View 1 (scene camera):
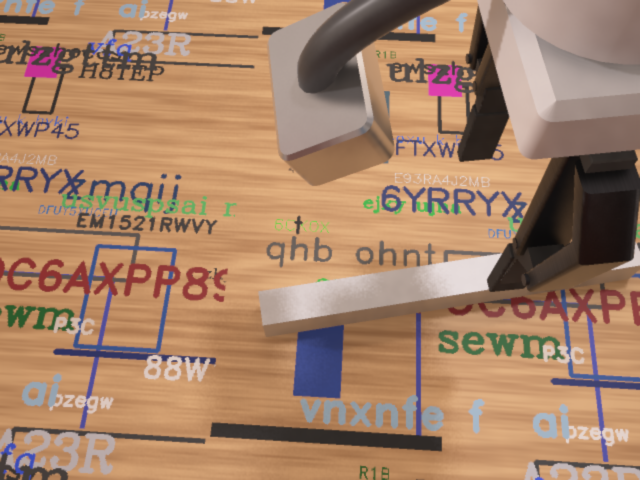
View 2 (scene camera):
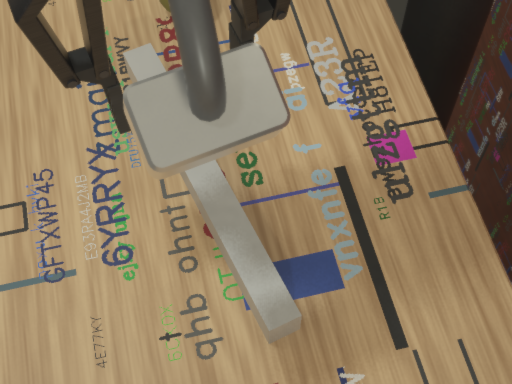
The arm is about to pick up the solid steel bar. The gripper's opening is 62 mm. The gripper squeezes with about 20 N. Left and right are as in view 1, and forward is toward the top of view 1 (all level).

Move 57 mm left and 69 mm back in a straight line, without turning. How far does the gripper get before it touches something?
All the way
